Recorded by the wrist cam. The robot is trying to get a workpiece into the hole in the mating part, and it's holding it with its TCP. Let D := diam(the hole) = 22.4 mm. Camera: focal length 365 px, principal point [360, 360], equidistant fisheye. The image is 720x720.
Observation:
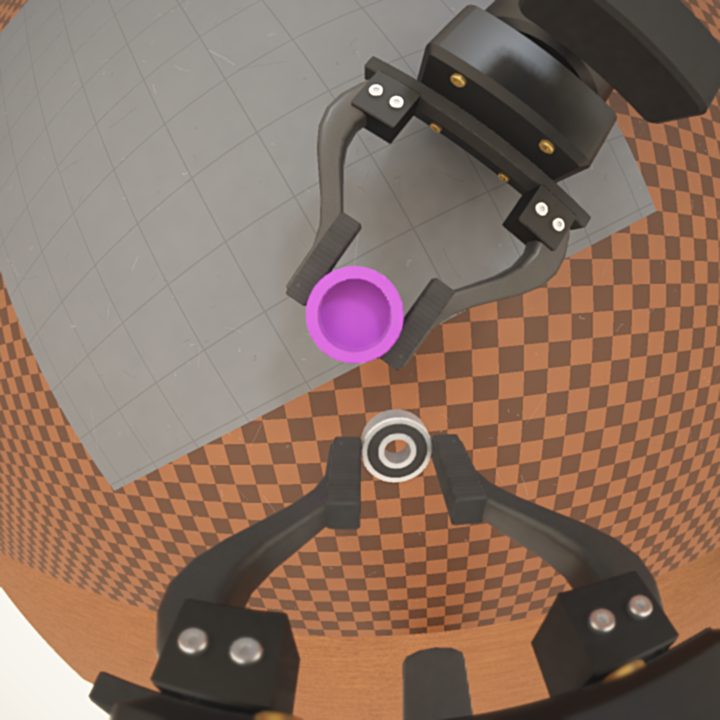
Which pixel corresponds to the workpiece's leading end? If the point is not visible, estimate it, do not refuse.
[394, 441]
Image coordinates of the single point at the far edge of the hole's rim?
[358, 352]
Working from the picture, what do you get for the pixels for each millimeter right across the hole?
3.3
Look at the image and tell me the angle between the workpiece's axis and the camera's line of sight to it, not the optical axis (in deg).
24.1 degrees
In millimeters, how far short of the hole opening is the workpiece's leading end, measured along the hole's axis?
Can't tell exactly when looking along the axis: roughly 0 to 12 mm. A look from the side would settle it.
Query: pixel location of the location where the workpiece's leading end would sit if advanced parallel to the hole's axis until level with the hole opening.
[394, 438]
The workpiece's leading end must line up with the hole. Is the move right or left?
left
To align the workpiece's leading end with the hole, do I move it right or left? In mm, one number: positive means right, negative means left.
-8.1
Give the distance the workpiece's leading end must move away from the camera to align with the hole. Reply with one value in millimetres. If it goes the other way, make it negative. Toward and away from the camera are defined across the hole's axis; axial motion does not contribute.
-41.1
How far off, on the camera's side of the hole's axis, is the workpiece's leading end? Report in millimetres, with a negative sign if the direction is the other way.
-41.1
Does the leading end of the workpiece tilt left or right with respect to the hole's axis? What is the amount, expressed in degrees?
left, 1.8 degrees
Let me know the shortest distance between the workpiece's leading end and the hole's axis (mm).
41.9 mm
